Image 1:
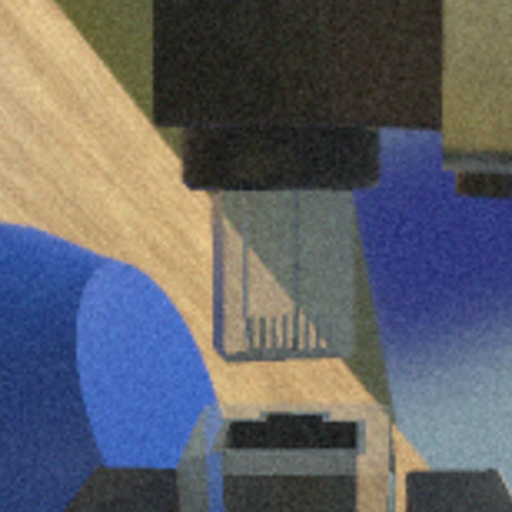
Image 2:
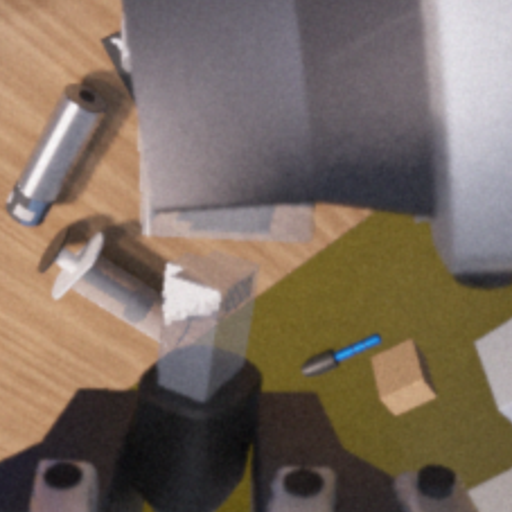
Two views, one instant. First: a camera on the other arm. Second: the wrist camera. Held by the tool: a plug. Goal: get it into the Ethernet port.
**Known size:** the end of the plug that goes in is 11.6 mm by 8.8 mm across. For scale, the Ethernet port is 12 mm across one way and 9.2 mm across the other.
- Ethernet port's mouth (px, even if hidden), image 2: (235, 215)
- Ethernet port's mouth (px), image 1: (291, 436)
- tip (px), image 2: (217, 268)
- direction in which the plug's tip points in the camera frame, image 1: [0.00, 1.00, 0.08]
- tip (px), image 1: (282, 355)
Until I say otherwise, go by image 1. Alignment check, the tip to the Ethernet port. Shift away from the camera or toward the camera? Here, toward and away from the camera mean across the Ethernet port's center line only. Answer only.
toward
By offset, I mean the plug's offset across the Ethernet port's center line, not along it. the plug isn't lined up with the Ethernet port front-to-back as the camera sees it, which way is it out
back, away from the camera
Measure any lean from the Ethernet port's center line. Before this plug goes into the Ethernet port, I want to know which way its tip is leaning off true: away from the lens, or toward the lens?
Toward the lens
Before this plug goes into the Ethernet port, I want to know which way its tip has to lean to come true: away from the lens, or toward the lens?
Away from the lens
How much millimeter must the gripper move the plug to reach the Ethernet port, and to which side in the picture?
0.7 mm to the right
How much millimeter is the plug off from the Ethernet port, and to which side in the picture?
0.7 mm to the left
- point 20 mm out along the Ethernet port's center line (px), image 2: (234, 368)
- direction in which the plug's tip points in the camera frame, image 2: [0.14, -0.92, -0.36]
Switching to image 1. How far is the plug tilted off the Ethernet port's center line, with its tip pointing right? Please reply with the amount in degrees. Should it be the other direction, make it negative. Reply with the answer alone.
0
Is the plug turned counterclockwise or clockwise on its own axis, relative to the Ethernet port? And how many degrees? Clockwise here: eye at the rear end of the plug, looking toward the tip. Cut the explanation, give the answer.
counterclockwise, 18°
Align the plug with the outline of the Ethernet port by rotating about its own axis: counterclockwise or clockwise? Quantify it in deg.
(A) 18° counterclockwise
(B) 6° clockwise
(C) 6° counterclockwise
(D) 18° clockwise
D
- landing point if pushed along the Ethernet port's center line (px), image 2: (217, 212)
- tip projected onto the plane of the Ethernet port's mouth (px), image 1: (283, 427)
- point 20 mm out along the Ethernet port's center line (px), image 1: (287, 215)
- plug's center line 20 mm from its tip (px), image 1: (280, 133)
